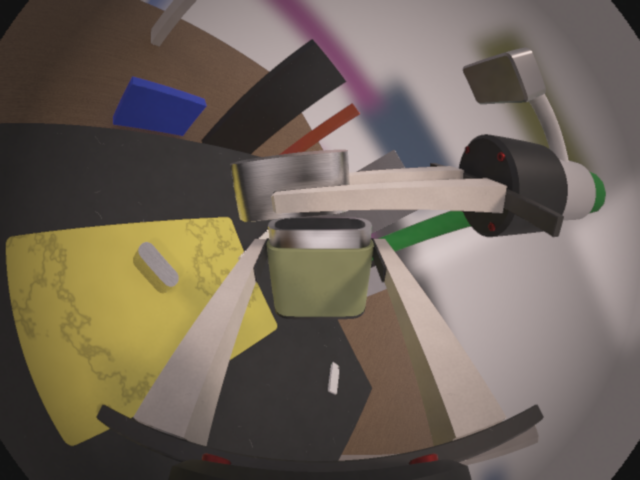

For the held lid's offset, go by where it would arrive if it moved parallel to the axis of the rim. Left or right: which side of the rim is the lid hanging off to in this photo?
left
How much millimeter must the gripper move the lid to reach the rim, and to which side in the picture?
14 mm to the right
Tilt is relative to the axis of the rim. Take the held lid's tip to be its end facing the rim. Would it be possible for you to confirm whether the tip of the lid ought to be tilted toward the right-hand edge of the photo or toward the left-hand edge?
It ought to be tilted toward the left-hand edge.
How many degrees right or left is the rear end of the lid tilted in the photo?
5° left.
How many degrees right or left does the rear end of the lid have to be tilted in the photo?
5° right.
